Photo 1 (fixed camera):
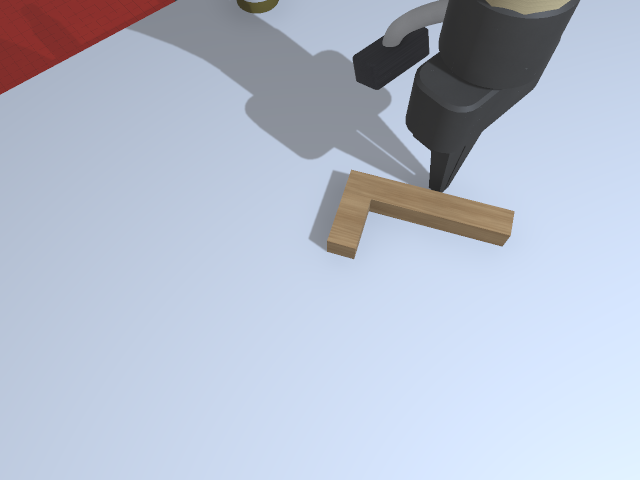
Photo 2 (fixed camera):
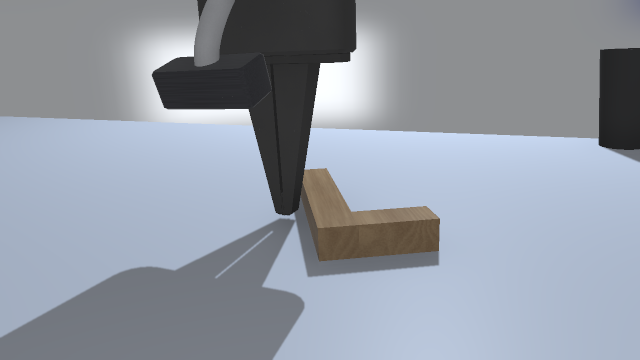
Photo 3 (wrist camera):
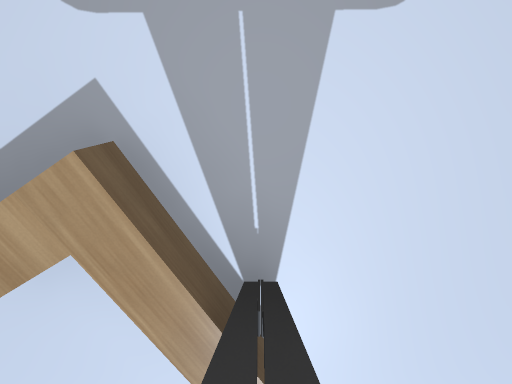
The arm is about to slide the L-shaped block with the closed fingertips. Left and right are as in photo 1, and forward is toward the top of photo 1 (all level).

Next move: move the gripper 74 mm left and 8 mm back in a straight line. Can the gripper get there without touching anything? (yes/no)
no
